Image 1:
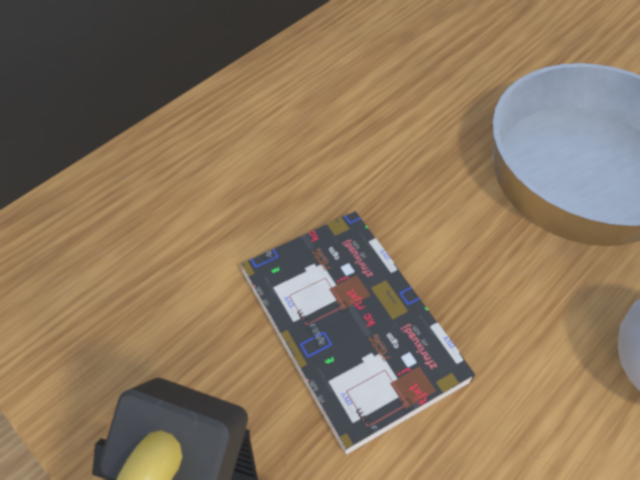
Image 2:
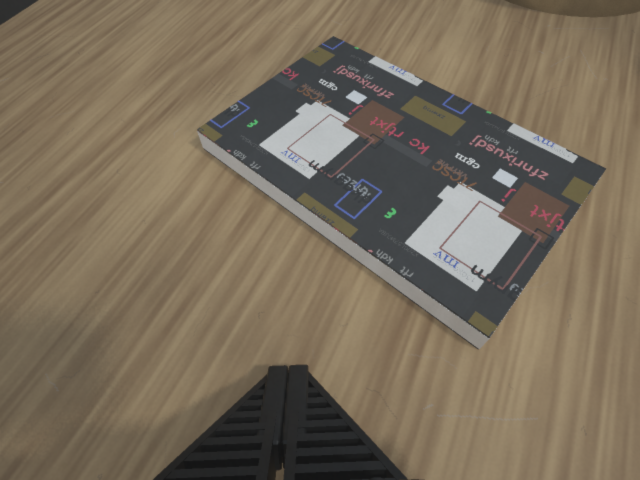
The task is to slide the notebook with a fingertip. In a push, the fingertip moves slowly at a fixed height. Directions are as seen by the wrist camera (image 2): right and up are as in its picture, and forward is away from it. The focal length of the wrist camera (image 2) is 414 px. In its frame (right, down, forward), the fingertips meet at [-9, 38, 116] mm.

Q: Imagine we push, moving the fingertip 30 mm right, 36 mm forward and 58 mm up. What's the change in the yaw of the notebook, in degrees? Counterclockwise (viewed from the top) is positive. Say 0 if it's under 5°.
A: 0

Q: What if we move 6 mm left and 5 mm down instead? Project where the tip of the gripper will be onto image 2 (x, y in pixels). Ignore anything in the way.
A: [267, 393]

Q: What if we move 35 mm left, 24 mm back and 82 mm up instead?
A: [123, 43]

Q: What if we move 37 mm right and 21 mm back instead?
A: [440, 405]

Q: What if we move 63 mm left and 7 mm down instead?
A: [63, 401]

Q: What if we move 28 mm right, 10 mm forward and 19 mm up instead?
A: [384, 303]

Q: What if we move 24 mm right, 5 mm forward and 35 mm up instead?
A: [372, 250]

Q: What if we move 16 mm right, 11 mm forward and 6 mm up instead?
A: [344, 344]
